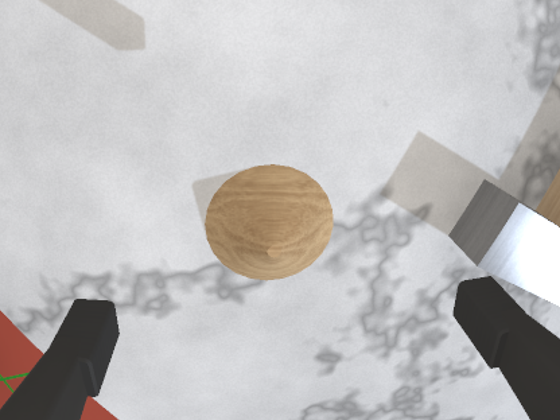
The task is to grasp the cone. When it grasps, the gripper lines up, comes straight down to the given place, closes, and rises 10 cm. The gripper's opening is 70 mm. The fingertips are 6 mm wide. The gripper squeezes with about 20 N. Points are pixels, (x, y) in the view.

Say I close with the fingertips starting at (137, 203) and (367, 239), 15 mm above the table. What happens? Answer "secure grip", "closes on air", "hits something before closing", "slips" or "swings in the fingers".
slips
